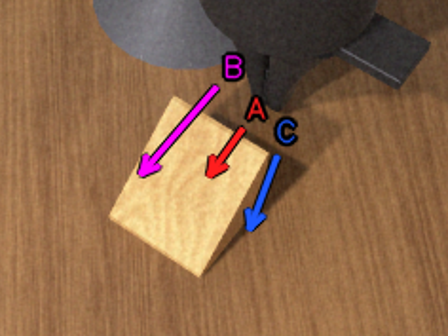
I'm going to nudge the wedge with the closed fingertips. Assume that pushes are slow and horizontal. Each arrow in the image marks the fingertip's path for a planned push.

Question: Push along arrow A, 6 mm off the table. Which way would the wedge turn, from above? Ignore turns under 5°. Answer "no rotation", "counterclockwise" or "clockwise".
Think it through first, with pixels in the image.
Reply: The push goes from (241, 129) to (210, 174).
In the image, it goes mostly down.
The center of mass is at (196, 182). Projected to the push's height, it's at (195, 191).
The push's line passes through the center of mass.
Pushing down, through the center of mass, slides it with almost no turn.
Answer: no rotation
